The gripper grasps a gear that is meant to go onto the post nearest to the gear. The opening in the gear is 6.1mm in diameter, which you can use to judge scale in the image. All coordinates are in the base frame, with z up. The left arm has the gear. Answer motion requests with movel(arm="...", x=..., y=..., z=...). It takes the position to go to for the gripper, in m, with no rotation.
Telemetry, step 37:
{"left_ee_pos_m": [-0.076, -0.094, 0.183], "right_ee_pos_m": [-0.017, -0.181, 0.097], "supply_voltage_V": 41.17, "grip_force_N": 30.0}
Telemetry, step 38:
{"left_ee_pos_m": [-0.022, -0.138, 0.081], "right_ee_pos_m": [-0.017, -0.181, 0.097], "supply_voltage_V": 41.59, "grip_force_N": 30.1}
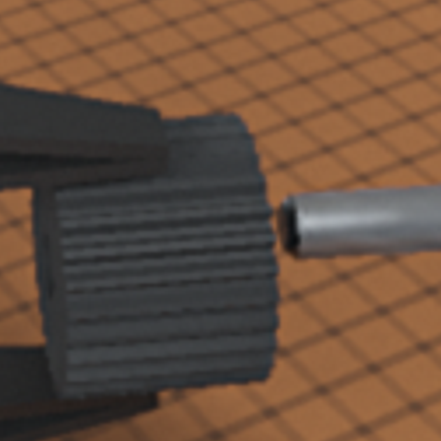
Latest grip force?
30.1 N
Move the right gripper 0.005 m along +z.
movel(arm="right", x=-0.017, y=-0.181, z=0.102)
